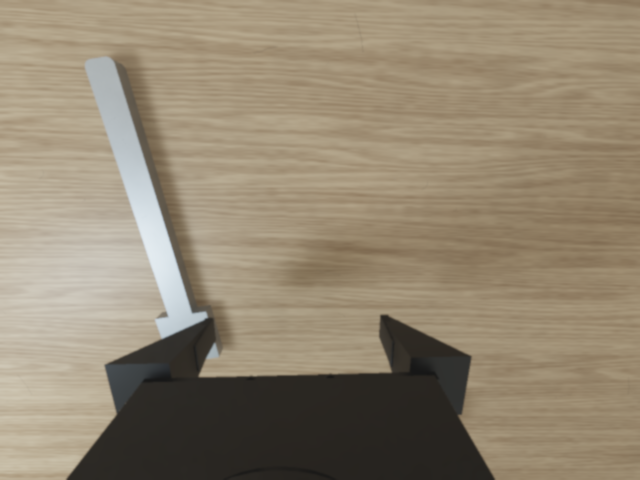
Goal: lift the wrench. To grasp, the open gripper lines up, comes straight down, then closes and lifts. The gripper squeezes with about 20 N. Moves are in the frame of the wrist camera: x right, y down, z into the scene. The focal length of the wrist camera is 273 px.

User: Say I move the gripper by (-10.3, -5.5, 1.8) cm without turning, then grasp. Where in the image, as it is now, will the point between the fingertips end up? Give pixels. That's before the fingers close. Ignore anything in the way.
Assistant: (153, 242)

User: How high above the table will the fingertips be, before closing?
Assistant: 0.7 cm

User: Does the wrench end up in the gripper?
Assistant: Yes.

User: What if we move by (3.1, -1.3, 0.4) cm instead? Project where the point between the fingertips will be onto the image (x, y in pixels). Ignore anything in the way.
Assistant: (345, 305)

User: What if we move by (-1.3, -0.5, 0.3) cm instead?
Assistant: (278, 318)

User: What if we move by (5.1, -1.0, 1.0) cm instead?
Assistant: (375, 308)

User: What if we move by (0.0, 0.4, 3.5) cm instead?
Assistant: (301, 317)
